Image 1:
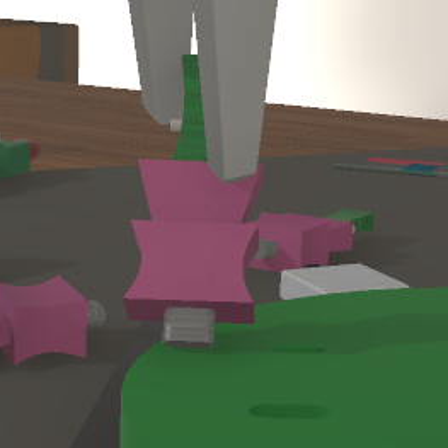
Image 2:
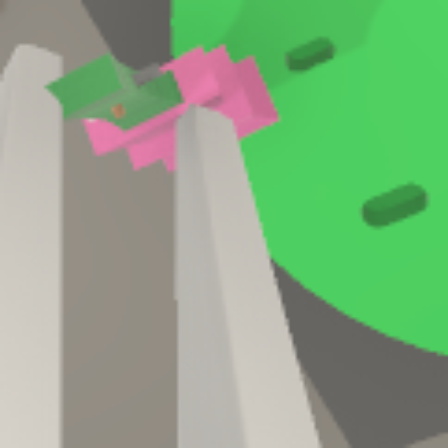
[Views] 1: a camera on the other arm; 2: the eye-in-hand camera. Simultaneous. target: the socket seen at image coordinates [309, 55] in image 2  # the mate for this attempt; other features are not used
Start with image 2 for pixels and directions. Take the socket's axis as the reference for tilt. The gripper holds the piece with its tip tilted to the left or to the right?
The tip is tilted to the right.
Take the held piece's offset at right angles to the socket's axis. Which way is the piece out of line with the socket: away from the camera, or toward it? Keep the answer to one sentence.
It is out of line away from the camera.
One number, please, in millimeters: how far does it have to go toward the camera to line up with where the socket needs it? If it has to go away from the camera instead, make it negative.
+13 mm
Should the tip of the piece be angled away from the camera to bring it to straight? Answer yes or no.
no
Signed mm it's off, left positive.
14 mm
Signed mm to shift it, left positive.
-14 mm
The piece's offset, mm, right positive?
-14 mm
